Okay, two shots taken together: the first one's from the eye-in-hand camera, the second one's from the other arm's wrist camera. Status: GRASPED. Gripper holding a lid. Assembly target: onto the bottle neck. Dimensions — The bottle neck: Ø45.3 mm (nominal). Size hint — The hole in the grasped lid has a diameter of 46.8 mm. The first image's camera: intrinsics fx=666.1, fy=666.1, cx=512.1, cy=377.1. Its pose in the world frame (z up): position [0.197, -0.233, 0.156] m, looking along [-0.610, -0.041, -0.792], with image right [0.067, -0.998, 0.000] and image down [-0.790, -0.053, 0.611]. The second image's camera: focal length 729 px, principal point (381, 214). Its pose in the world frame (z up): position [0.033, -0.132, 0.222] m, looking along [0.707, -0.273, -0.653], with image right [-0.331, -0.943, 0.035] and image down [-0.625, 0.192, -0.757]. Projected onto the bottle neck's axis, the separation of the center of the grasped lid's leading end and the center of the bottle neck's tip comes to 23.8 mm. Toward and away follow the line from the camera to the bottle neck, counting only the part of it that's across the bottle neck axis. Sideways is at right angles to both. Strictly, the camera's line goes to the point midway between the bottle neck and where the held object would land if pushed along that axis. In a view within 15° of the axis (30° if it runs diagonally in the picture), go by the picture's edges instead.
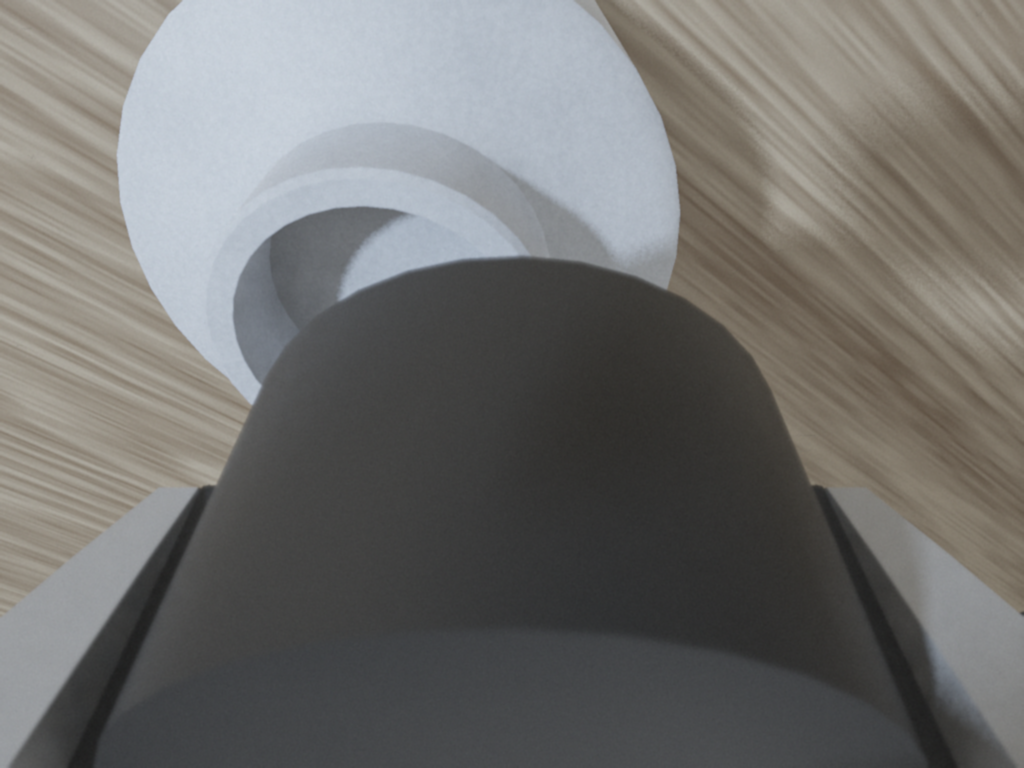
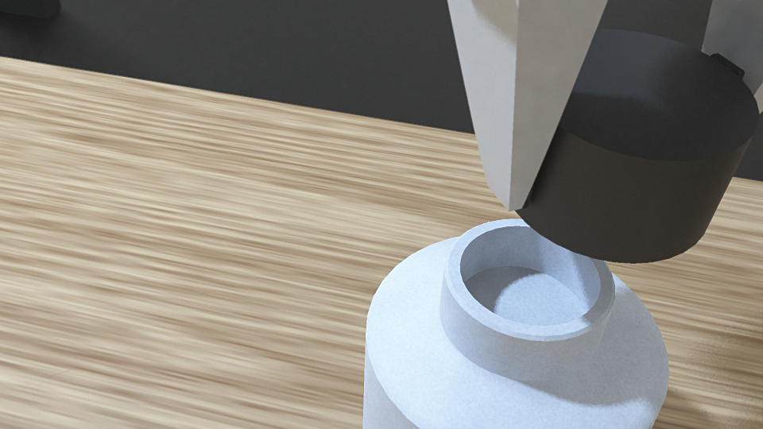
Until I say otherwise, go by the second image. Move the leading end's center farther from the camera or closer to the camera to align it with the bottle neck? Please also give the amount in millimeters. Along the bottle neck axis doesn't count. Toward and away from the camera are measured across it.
closer, 11.8 mm
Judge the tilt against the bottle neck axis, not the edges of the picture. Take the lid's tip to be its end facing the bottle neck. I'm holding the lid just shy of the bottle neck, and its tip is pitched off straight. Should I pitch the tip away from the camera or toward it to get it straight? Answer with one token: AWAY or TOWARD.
TOWARD
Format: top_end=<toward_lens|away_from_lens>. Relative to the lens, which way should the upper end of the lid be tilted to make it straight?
top_end=away_from_lens
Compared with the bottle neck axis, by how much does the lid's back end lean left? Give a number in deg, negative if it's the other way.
-1.4
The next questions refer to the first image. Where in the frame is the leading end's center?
(515, 477)
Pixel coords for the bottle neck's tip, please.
(380, 342)
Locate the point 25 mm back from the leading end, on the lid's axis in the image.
(510, 741)
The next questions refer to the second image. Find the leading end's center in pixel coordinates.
(604, 188)
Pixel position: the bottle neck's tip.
(529, 272)
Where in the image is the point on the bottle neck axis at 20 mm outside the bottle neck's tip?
(543, 215)
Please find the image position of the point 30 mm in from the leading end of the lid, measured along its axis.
(637, 89)
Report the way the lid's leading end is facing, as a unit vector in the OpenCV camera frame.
[-0.04, 0.72, 0.69]
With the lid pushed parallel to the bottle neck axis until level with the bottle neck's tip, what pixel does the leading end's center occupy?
(583, 256)
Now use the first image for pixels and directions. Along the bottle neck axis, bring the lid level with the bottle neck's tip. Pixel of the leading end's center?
(514, 343)
